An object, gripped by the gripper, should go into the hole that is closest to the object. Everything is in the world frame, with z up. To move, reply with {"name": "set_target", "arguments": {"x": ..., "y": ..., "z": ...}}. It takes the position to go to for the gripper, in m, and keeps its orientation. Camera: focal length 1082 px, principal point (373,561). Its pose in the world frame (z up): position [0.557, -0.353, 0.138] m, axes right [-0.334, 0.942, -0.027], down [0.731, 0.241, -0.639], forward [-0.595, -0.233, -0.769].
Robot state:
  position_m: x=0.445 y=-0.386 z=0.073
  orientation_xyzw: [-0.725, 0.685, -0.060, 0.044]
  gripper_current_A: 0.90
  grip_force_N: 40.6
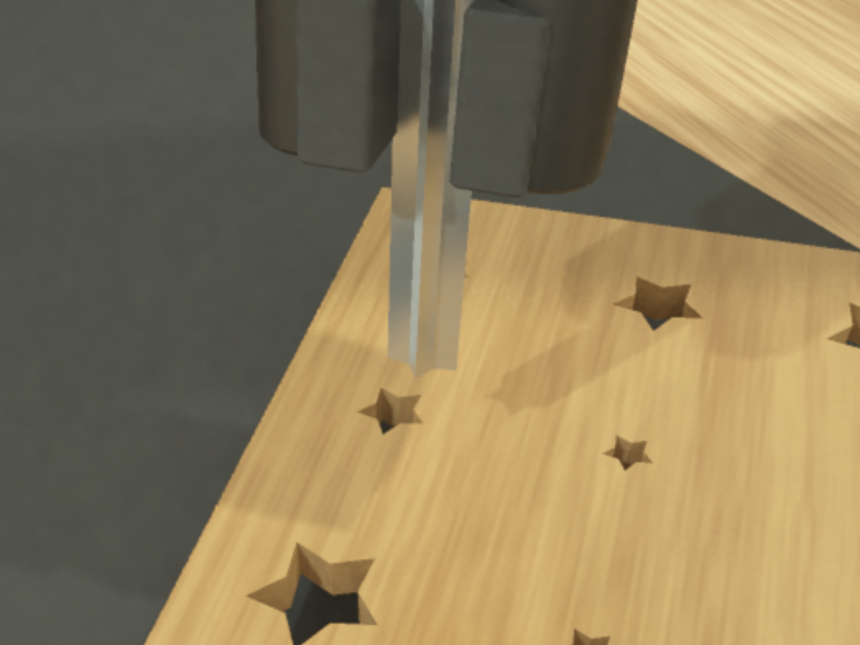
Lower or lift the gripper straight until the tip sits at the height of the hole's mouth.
{"name": "set_target", "arguments": {"x": 0.445, "y": -0.386, "z": 0.055}}
